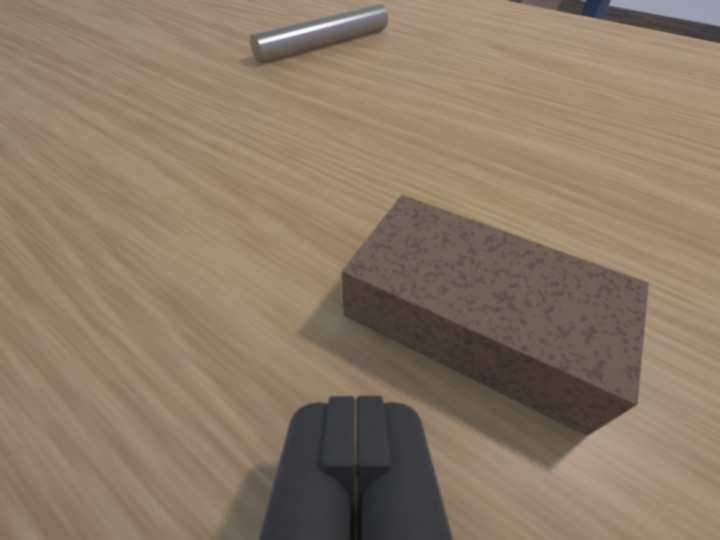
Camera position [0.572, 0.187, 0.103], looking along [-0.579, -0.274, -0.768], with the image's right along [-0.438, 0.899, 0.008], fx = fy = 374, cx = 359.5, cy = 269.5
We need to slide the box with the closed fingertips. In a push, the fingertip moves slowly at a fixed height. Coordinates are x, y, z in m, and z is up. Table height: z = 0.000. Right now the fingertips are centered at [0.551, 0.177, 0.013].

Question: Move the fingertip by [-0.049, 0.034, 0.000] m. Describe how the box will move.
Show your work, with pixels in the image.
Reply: The push goes from [355, 443] to [543, 332].
In the image, it goes mostly right.
The center of mass is at [483, 300].
The push's line passes below the center of mass.
Pushing right, below the center of mass, turns it counterclockwise.
Answer: It slides, and turns counterclockwise by about 35° (seen from above).

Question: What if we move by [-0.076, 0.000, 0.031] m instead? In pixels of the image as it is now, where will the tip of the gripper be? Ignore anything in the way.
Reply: [475, 154]
